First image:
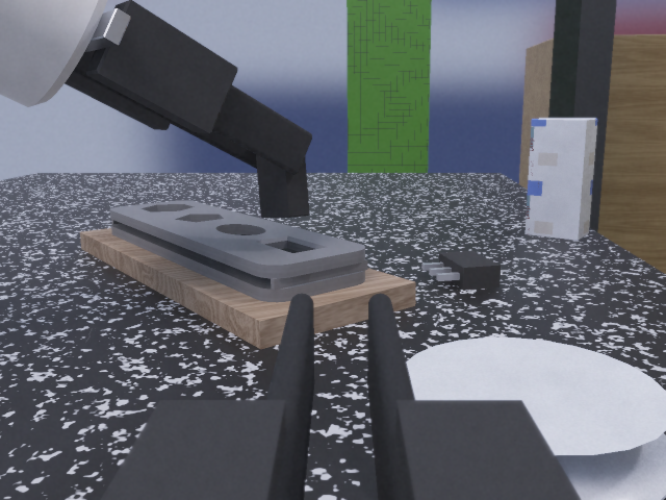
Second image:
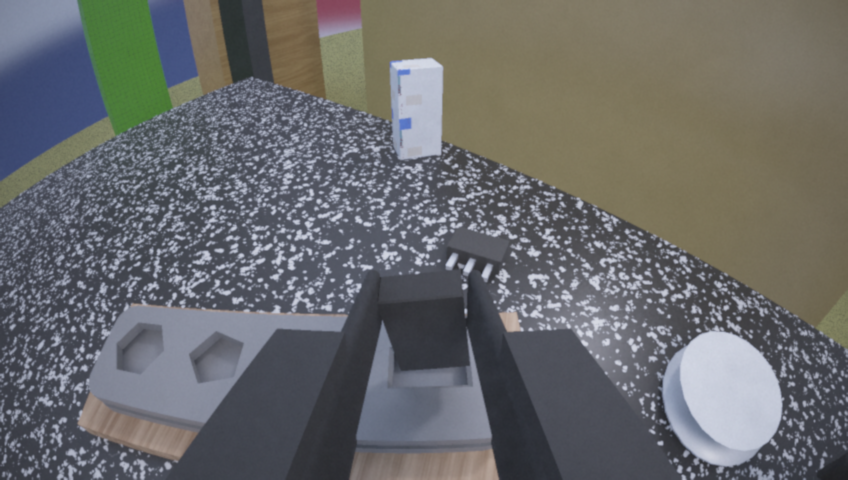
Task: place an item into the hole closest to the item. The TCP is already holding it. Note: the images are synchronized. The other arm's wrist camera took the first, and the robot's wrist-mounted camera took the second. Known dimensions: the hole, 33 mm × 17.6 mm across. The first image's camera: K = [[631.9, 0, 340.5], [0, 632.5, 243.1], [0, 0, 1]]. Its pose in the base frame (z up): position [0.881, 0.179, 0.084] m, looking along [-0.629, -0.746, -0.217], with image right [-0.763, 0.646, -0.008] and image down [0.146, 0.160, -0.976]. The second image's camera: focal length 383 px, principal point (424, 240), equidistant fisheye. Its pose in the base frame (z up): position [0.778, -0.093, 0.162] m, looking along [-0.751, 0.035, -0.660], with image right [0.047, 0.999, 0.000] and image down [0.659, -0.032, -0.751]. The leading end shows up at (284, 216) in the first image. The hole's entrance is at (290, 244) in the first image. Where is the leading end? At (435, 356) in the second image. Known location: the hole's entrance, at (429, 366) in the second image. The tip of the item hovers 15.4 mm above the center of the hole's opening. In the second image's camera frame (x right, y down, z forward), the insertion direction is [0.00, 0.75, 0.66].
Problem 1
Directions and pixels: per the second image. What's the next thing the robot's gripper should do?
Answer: Swing the item's upper end 8 degrees right, pivoting on its leading end. Move the item 2 mm left and 4 mm away from the camera. Then slide it straight in.
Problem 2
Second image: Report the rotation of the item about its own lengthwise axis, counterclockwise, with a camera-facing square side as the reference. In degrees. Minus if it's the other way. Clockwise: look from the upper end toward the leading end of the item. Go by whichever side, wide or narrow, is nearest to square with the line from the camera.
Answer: -10
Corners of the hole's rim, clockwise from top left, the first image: (259, 241), (286, 236), (322, 246), (294, 252)
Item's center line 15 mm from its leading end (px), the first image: (282, 187)
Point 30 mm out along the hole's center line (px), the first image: (288, 187)
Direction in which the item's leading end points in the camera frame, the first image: [0.07, 0.99, 0.09]
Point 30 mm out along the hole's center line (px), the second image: (430, 328)
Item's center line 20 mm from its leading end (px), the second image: (428, 328)
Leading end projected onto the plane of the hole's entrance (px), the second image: (434, 374)
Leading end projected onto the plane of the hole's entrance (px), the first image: (285, 245)
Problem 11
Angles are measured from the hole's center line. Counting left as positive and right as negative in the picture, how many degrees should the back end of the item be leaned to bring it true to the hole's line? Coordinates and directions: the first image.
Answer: -3°
